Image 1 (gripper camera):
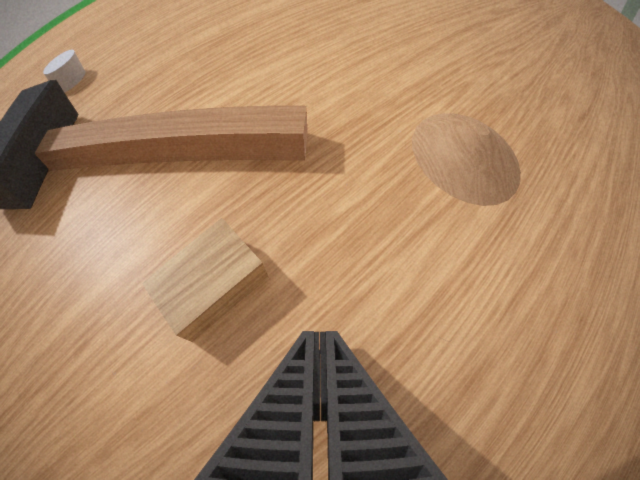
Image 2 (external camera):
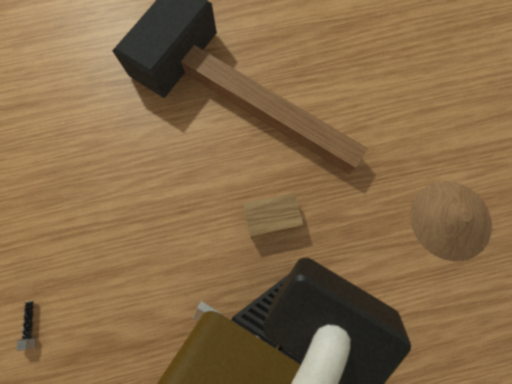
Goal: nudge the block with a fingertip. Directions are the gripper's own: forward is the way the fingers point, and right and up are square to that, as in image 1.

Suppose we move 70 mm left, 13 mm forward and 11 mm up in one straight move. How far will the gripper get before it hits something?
About 37 mm

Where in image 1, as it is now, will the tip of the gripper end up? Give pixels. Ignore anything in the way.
(167, 298)

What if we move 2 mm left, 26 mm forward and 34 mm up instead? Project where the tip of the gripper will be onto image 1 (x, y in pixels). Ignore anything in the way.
(315, 239)
